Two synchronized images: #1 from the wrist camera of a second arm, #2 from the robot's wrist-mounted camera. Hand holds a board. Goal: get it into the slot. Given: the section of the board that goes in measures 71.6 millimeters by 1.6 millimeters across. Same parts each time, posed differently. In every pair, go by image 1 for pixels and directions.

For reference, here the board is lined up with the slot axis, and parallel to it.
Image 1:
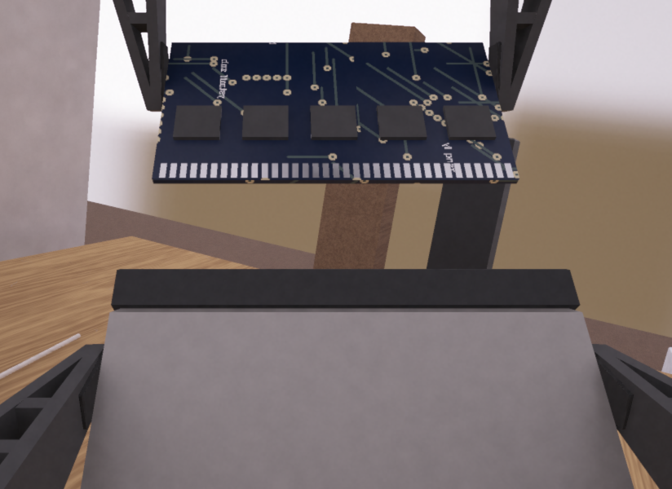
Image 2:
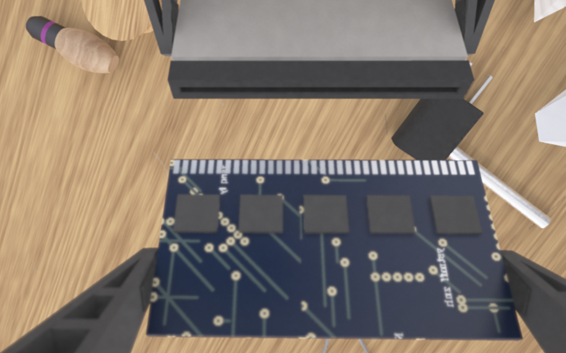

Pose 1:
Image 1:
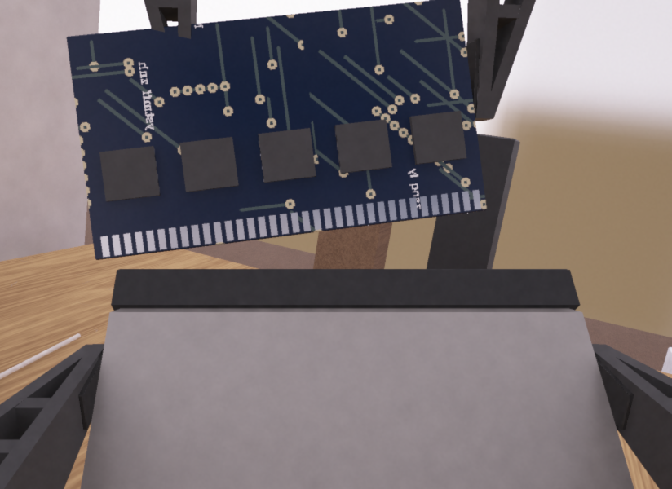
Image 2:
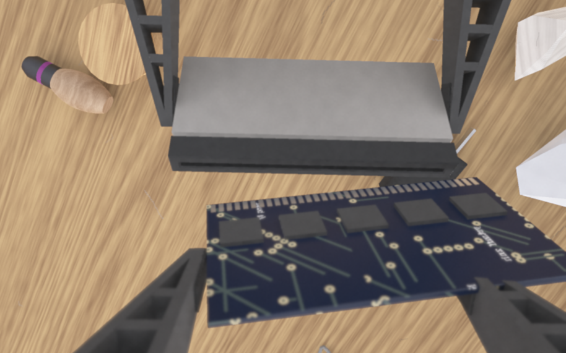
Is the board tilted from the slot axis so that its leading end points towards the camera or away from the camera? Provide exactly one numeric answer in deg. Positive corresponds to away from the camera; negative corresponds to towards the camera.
32
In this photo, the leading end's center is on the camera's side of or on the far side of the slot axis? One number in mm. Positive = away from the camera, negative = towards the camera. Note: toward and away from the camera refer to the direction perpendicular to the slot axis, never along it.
-2
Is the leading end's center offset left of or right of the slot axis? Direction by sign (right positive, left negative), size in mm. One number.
-8
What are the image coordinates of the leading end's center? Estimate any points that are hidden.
(295, 234)
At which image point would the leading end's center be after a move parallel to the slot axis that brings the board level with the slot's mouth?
(296, 274)
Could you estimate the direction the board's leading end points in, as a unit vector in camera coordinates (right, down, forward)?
[0.13, 0.99, 0.01]
